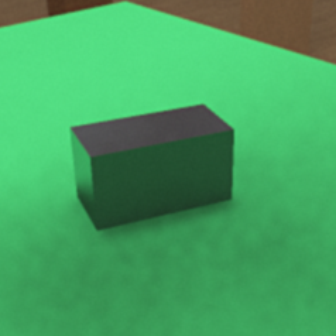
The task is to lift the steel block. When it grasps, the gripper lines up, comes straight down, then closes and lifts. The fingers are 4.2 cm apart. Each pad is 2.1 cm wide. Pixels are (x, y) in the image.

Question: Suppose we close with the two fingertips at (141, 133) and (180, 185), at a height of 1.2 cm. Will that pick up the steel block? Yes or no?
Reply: Yes
